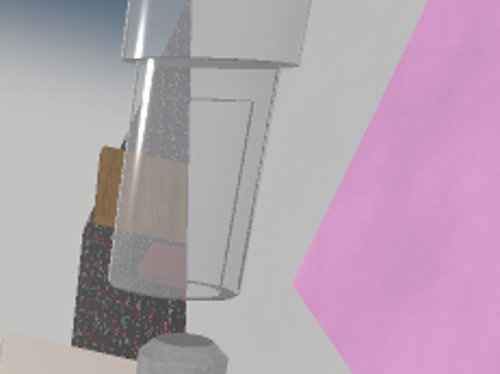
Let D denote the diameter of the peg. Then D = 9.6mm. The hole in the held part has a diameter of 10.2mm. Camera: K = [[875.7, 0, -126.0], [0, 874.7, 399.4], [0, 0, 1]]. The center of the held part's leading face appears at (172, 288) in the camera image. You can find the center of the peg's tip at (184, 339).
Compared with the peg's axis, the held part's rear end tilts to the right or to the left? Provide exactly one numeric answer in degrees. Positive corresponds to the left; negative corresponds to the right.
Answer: -2
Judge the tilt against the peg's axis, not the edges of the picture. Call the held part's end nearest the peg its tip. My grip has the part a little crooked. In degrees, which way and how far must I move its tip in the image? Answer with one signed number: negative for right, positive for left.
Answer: -2°
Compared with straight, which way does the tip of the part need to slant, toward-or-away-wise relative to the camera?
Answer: Away from the camera
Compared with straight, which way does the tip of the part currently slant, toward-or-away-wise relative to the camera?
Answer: Toward the camera
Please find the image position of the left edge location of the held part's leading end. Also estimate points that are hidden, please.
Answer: (107, 281)
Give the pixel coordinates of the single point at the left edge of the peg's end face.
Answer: (155, 337)
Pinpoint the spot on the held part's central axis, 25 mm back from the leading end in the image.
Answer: (210, 46)
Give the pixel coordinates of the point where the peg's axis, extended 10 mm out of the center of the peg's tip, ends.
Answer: (195, 250)
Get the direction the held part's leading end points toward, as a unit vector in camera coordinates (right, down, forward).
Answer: [-0.05, 0.95, 0.32]
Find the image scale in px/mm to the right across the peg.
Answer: 9.4
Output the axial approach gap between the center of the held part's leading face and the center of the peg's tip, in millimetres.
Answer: 6 mm
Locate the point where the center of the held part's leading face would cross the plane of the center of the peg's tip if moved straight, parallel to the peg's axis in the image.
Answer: (166, 337)
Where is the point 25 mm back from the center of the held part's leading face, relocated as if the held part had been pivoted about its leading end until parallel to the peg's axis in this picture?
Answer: (200, 45)
